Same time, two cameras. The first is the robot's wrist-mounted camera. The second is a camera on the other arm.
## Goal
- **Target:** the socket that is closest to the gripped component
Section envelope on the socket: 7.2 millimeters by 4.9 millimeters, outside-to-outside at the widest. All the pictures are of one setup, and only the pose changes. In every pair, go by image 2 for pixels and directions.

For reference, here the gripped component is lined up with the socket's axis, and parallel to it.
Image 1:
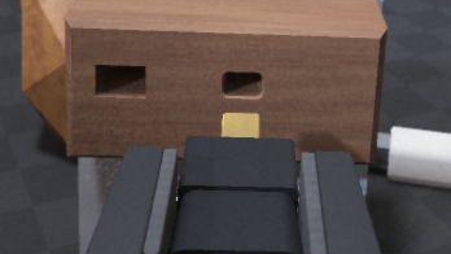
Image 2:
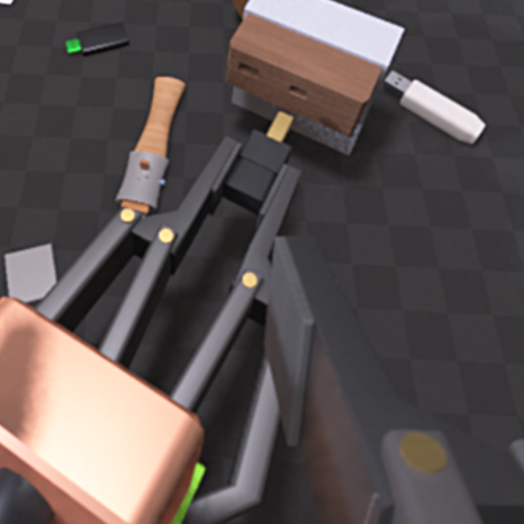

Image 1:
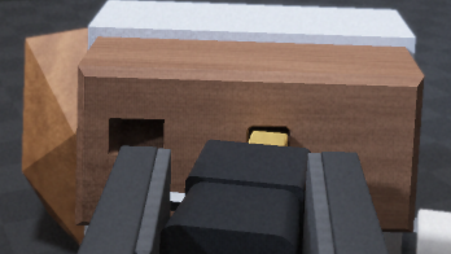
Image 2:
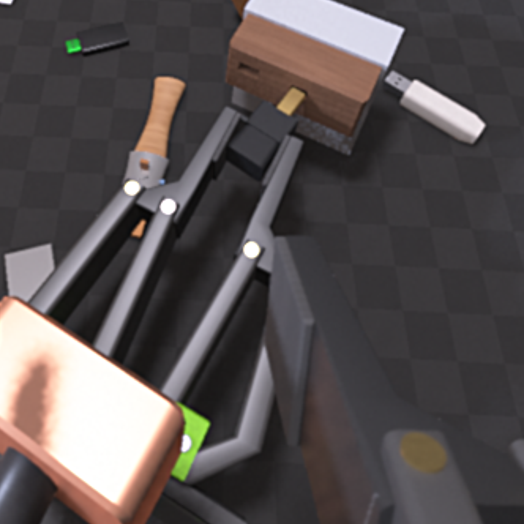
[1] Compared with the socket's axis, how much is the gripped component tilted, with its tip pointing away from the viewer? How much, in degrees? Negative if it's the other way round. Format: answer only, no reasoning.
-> -1
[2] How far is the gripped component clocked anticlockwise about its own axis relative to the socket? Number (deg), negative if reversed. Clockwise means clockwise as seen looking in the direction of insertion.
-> 0
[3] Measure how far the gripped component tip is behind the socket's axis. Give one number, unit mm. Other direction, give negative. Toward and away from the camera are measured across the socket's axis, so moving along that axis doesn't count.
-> 0.1
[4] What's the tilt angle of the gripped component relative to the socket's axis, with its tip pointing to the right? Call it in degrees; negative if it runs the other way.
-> 9

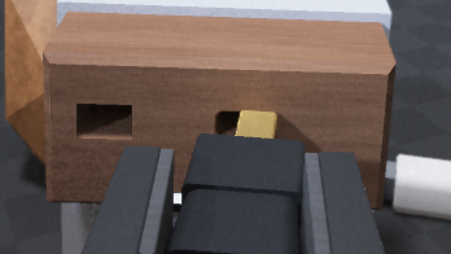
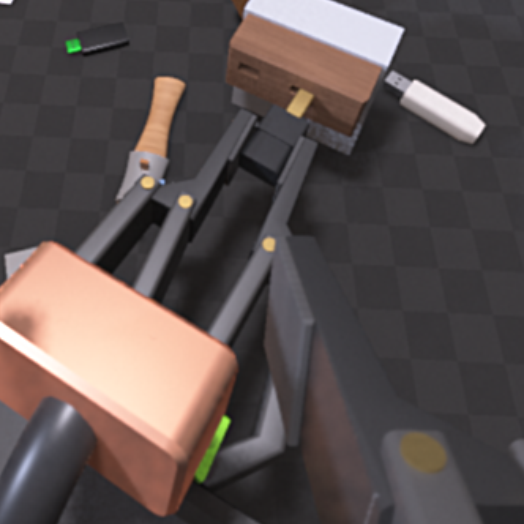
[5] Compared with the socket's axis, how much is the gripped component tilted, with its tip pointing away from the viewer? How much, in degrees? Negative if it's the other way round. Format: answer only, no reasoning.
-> -2
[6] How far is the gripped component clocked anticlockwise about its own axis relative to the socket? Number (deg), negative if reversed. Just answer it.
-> 0
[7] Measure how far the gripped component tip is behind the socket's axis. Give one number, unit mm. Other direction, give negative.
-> -1.6
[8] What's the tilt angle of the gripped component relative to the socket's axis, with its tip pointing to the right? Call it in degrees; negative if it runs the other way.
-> 5
